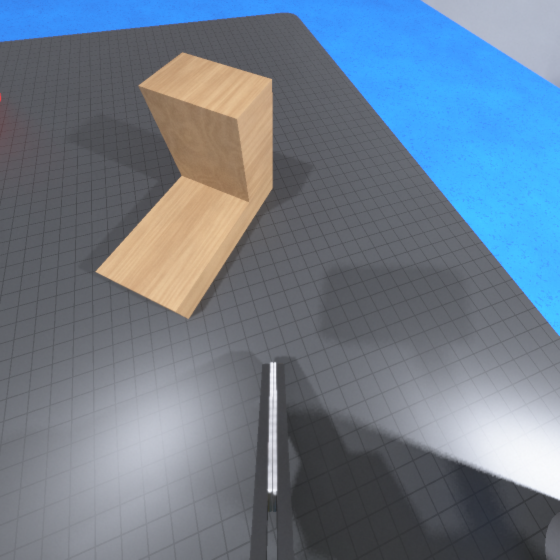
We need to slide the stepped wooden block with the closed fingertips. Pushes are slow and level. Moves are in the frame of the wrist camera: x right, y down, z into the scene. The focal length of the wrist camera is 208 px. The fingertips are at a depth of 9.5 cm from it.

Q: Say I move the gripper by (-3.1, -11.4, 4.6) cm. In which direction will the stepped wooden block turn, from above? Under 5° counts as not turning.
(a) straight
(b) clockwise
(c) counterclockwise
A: c

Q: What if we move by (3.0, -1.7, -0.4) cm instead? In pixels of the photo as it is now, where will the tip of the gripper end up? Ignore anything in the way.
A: (341, 339)
